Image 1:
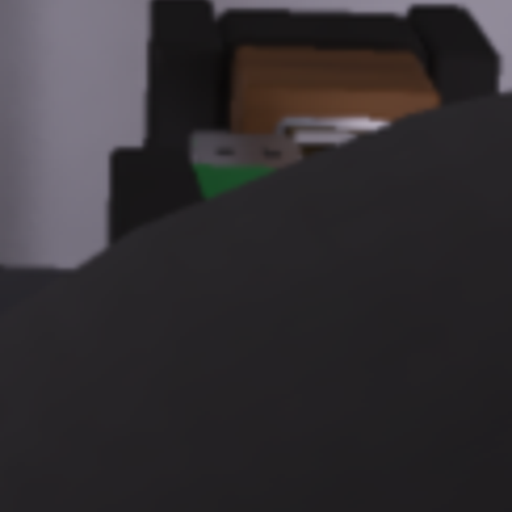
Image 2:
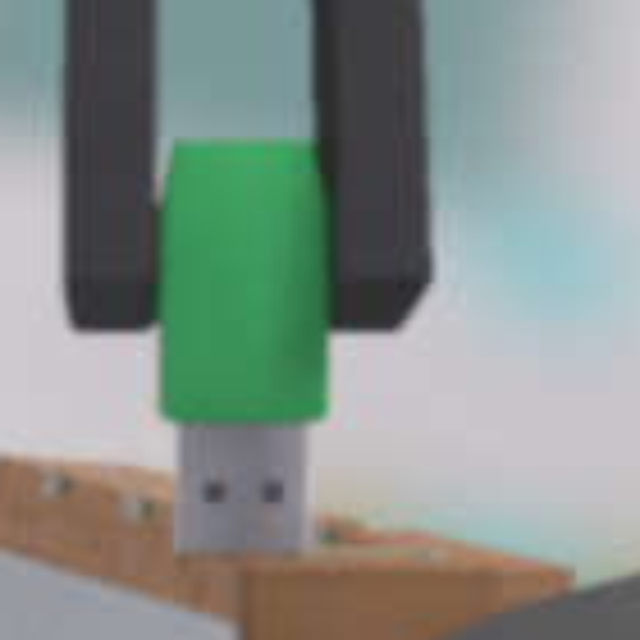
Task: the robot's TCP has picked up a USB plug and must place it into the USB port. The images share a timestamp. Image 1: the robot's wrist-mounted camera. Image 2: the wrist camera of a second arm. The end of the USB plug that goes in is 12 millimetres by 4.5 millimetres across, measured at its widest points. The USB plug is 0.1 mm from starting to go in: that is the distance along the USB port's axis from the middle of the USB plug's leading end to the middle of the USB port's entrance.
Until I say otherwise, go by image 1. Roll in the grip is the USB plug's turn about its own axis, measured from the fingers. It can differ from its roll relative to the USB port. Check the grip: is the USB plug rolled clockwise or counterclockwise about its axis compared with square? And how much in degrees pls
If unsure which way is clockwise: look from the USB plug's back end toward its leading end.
0°
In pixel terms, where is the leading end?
[242, 151]
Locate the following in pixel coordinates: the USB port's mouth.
[337, 148]
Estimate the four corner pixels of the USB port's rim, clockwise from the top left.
[283, 124], [394, 128], [391, 171], [281, 167]
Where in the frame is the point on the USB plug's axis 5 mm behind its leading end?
[246, 168]
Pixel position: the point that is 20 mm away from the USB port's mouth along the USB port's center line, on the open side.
[366, 224]
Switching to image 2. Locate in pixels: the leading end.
[241, 553]
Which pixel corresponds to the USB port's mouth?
[361, 553]
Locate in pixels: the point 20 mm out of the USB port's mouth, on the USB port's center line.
[361, 333]
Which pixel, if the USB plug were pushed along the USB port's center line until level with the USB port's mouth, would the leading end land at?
[241, 554]
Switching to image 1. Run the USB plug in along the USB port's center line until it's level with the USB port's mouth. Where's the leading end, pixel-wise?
[242, 150]
